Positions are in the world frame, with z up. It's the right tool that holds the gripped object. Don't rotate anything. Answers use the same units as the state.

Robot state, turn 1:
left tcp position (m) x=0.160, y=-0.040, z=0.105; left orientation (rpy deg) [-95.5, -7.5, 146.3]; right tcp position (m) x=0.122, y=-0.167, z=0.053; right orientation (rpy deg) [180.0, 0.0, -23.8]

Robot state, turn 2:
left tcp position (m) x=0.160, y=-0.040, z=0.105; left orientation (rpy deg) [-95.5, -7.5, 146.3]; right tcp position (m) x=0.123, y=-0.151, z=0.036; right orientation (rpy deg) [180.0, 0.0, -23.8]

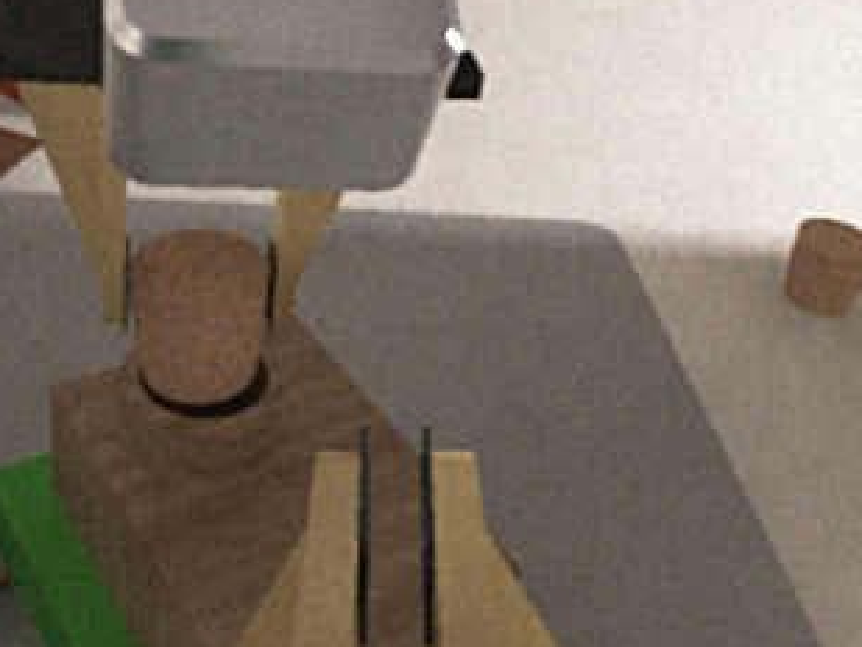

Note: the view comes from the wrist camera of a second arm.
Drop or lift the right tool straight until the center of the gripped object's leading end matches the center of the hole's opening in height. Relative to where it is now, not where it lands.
x=0.000, y=0.000, z=-0.001
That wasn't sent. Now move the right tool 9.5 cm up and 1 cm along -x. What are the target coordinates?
x=0.113, y=-0.151, z=0.131
